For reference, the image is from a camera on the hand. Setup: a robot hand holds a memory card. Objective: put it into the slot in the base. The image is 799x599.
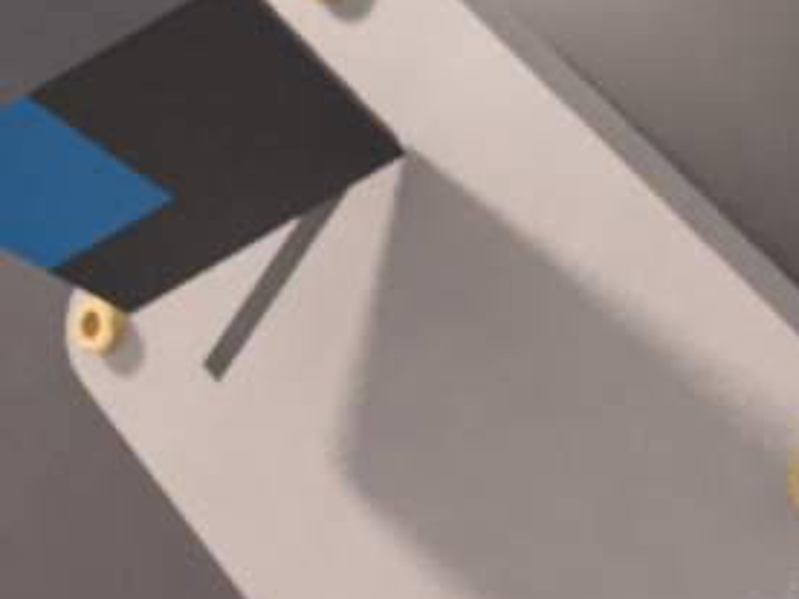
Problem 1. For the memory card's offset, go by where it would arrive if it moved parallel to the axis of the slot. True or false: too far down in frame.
False

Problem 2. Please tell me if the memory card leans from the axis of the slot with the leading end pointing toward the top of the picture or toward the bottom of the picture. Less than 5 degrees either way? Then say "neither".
Down

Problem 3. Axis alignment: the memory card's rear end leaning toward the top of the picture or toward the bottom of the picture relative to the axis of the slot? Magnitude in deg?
17 degrees up

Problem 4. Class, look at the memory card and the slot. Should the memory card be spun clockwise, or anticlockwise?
anticlockwise

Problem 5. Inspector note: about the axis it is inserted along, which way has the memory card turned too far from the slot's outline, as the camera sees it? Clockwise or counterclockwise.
clockwise

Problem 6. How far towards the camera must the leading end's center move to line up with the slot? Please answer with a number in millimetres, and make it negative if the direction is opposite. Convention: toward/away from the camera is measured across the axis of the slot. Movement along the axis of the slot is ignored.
-2.0

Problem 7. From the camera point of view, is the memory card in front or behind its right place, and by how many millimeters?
In front, 2.0 mm

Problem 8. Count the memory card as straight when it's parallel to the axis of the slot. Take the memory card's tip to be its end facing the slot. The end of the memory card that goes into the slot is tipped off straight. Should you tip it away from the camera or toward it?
toward

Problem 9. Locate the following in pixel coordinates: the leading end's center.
(265, 225)

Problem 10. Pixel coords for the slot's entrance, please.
(287, 259)

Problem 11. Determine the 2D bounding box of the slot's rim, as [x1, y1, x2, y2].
[201, 126, 378, 384]

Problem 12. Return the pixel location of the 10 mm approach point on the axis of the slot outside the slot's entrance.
(167, 228)

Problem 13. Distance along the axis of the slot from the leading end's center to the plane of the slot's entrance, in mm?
4.1 mm

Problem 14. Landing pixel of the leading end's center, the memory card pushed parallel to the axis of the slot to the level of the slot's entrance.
(310, 238)

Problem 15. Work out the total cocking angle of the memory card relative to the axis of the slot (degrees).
19
